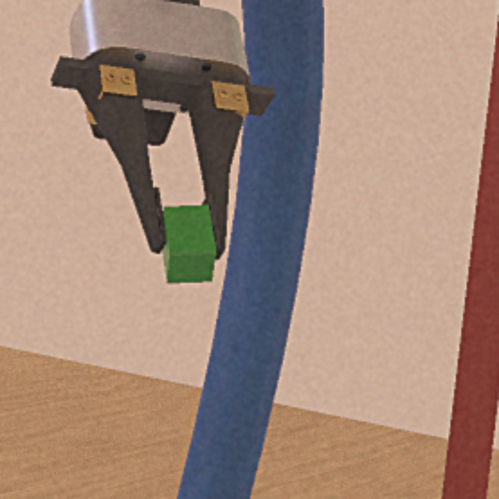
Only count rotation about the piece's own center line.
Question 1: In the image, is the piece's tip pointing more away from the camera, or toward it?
Toward

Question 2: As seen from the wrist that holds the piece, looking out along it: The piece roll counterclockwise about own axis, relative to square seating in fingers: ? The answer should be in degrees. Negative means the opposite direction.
-16
